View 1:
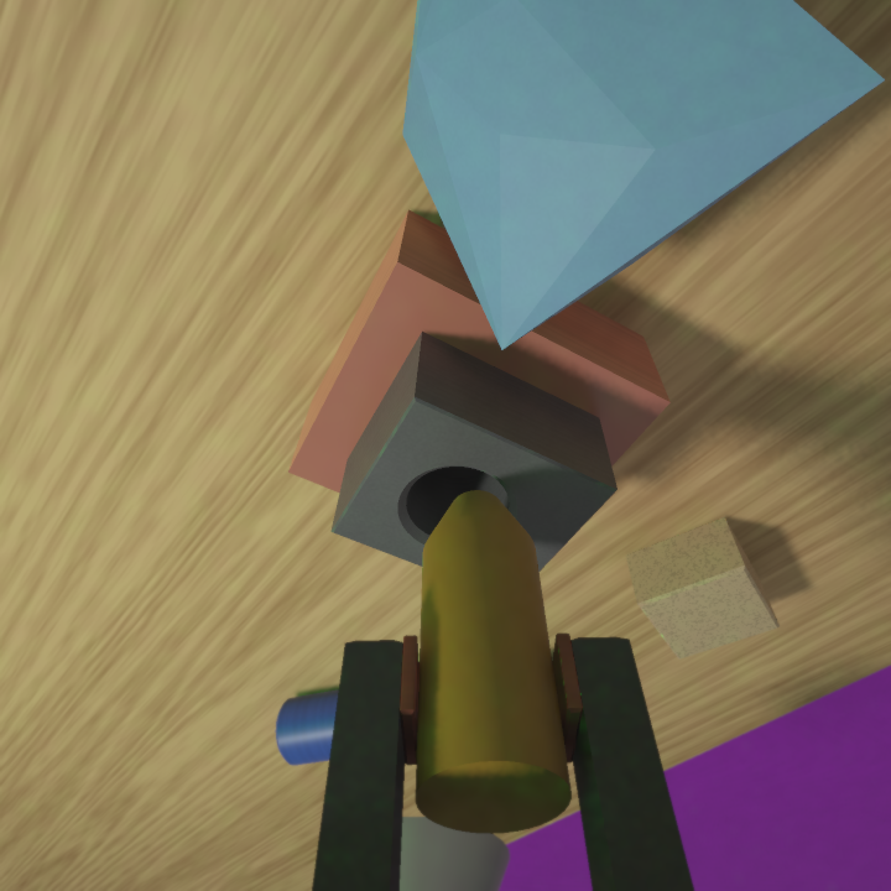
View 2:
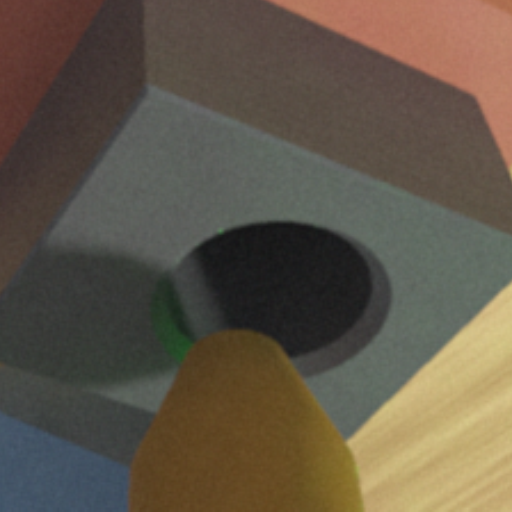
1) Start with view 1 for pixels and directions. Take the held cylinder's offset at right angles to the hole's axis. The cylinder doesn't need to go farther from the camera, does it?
Yes, it does.
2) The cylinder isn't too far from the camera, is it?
No, it isn't.
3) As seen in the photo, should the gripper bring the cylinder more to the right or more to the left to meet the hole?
It should bring it more to the left.
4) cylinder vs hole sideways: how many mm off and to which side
4 mm, right
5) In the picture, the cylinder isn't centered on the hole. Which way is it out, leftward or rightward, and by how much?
Rightward, 4 mm
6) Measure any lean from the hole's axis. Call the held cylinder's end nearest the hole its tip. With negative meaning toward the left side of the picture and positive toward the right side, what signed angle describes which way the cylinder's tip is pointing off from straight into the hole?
-2°
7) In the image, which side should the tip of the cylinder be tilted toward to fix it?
Right
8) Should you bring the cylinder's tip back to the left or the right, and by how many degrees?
The right, 2°
